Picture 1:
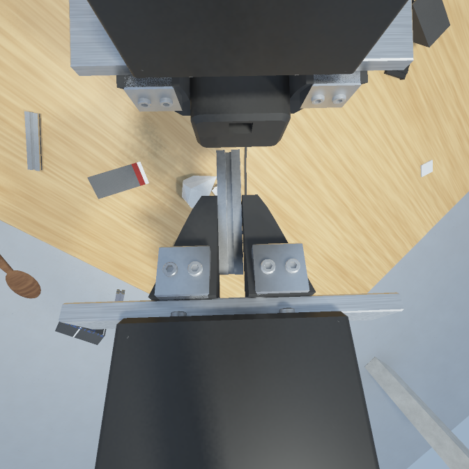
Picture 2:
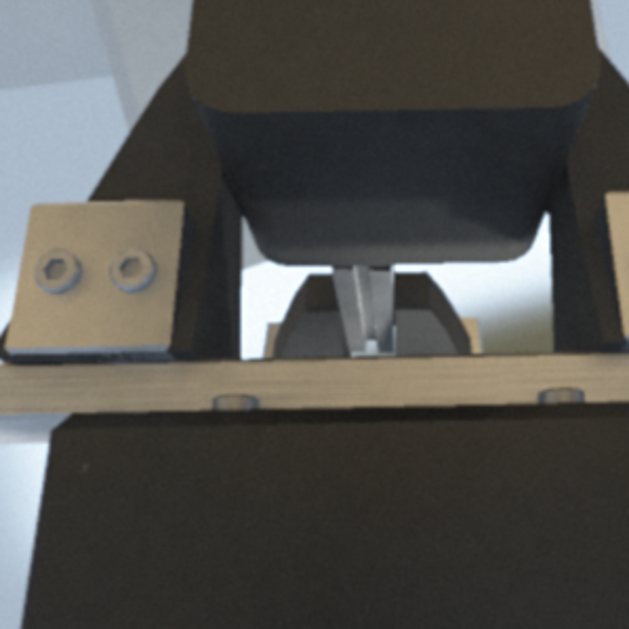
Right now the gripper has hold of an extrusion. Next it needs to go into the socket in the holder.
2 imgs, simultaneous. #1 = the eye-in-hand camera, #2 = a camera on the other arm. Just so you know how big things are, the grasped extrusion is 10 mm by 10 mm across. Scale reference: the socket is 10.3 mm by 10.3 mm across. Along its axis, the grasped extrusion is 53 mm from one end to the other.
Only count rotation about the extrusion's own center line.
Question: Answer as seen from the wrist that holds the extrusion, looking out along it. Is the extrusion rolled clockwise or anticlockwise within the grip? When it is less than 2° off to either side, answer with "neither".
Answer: Anticlockwise
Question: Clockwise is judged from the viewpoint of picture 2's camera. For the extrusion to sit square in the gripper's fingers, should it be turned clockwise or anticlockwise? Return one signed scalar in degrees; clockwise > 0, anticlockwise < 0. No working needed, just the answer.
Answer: -3.5
